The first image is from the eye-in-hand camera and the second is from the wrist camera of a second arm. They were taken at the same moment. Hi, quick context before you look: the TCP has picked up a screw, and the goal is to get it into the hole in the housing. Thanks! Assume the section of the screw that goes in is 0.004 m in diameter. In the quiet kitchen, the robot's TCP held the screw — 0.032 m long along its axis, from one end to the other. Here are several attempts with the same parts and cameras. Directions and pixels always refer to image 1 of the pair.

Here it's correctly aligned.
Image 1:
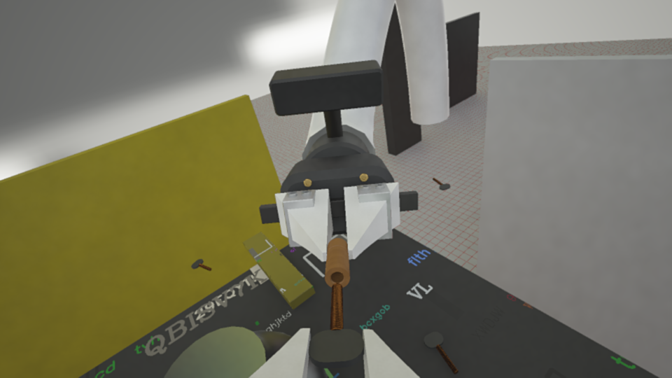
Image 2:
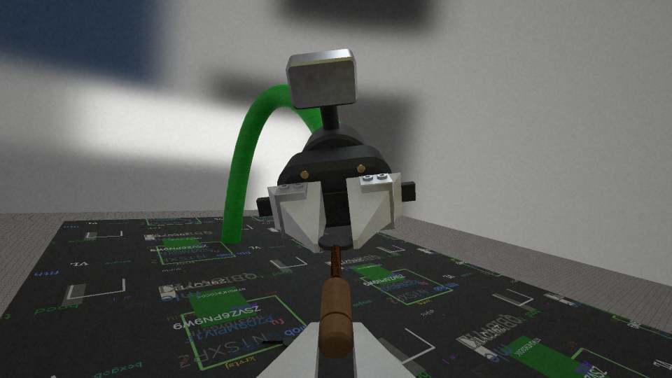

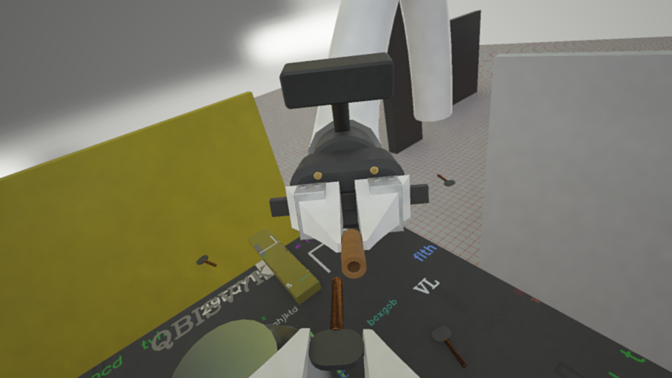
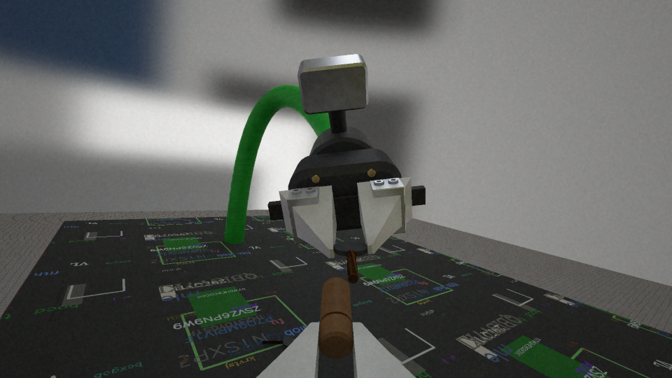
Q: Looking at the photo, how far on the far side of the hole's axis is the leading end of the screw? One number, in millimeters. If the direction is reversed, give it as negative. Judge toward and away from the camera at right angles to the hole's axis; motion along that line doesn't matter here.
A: 1.0
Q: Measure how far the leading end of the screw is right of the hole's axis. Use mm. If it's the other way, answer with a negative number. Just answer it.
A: -6.2
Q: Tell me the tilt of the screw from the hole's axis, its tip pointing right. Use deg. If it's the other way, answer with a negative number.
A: 0
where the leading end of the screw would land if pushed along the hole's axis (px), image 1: [337, 270]
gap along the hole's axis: 6.5 mm

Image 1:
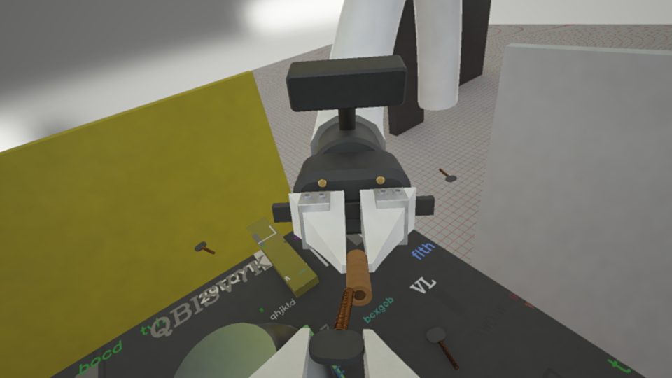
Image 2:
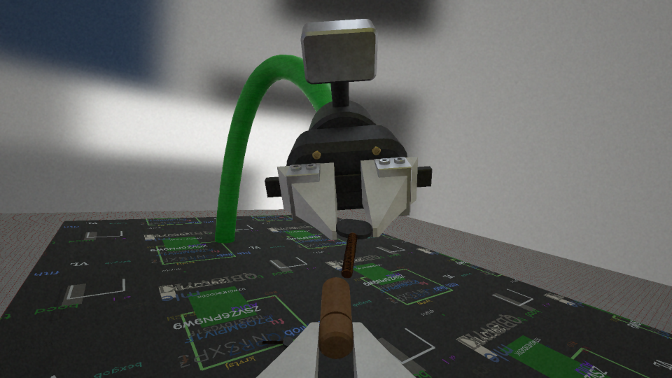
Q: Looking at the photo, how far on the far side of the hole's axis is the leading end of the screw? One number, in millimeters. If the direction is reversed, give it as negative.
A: -4.3
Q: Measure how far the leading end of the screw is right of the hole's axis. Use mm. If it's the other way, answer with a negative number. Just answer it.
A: -3.7
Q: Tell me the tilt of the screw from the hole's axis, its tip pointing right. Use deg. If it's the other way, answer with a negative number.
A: 8
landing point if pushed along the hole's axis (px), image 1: [349, 287]
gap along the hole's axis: 2.3 mm

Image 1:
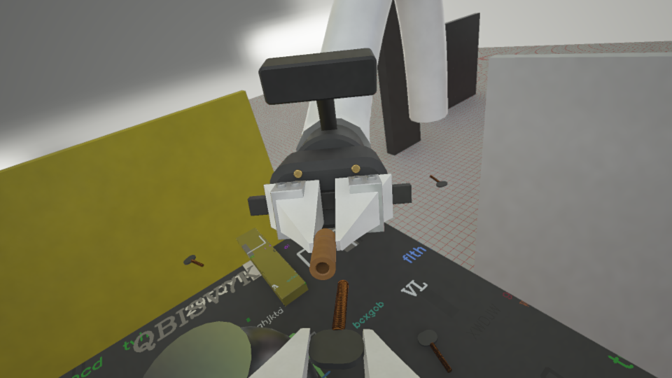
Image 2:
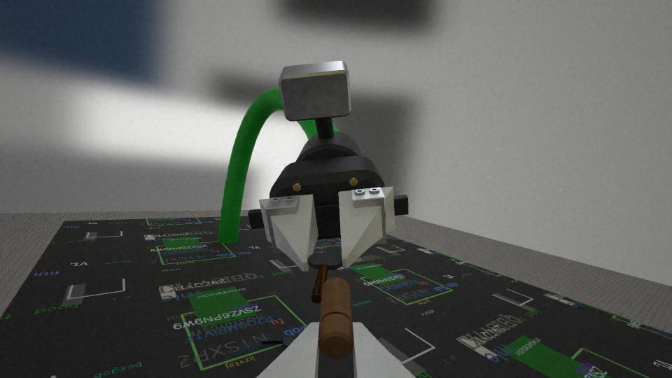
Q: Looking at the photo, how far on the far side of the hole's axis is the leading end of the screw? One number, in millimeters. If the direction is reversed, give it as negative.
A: 4.8
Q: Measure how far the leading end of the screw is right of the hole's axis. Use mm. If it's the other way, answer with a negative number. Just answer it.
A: 7.6
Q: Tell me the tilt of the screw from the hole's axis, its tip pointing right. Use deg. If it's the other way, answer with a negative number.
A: 4
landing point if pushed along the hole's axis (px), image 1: [343, 281]
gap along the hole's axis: 1.8 mm

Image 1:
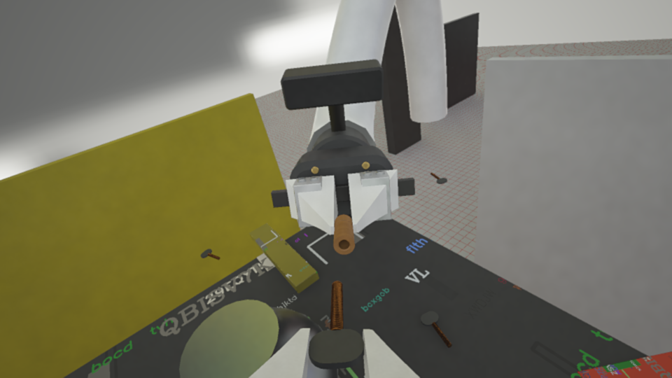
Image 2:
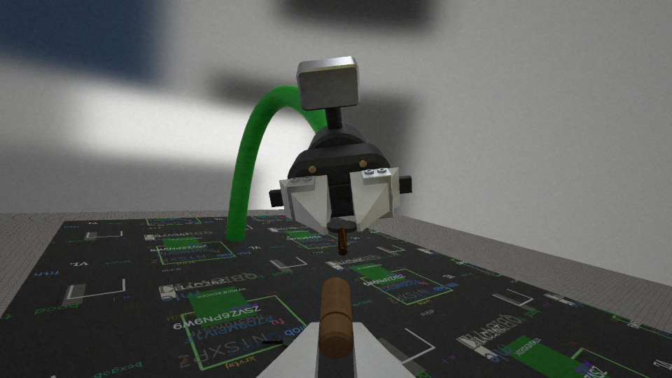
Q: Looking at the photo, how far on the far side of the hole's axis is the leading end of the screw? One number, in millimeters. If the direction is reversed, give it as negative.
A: 1.7
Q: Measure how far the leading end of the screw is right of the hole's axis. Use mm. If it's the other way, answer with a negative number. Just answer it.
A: -2.8
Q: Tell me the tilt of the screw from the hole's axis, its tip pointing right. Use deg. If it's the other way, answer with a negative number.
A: 0
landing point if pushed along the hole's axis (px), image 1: [337, 248]
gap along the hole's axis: 26.1 mm
